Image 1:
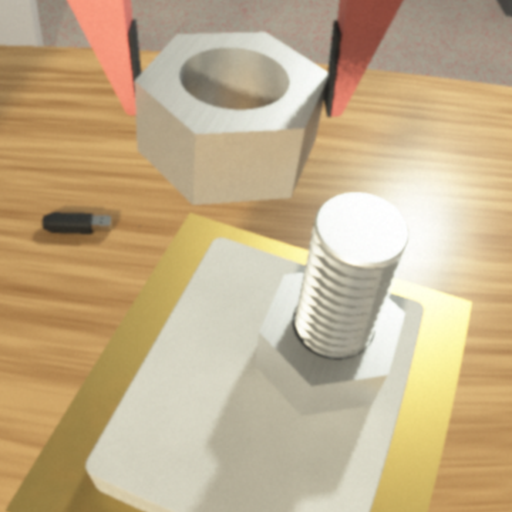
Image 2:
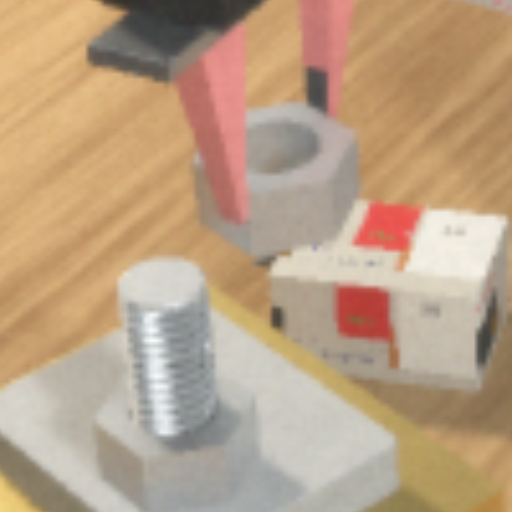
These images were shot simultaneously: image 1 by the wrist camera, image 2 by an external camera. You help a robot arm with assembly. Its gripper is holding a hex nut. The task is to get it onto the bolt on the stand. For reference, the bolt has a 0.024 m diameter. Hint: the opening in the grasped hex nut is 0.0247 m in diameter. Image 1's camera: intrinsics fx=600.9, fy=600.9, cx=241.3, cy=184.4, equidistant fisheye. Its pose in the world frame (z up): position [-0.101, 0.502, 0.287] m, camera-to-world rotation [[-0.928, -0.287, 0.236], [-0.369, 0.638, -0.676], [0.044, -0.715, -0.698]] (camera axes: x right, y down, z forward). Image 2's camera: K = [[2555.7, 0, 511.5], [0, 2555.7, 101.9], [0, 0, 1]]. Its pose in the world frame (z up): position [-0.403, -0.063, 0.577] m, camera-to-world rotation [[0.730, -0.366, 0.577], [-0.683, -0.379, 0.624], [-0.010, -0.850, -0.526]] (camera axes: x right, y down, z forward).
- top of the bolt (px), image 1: (362, 225)
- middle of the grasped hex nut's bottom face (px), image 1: (228, 145)
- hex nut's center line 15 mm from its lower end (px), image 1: (233, 95)
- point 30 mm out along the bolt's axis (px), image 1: (389, 127)
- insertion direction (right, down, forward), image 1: [-0.04, 0.71, 0.70]
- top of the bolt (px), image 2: (162, 281)
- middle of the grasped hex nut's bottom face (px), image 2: (280, 209)
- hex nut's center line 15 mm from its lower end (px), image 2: (275, 163)
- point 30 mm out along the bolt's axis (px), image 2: (152, 186)
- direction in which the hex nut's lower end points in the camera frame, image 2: [0.03, 0.83, 0.56]
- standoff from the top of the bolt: 8 mm
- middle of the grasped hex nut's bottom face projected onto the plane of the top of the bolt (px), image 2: (282, 233)
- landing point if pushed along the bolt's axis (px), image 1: (227, 169)

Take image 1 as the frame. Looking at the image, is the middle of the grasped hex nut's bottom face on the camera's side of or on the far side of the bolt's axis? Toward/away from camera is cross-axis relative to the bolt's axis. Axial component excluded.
far side

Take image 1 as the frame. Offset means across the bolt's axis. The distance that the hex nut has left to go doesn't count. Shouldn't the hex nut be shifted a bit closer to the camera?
Yes

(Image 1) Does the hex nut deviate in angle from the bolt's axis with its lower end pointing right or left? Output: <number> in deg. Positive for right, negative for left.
-2

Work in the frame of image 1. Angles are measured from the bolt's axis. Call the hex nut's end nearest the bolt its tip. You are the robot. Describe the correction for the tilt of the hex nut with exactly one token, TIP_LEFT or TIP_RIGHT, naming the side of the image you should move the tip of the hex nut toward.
TIP_RIGHT

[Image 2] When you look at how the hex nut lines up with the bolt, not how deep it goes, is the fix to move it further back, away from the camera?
No

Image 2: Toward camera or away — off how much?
17 mm away from the camera.
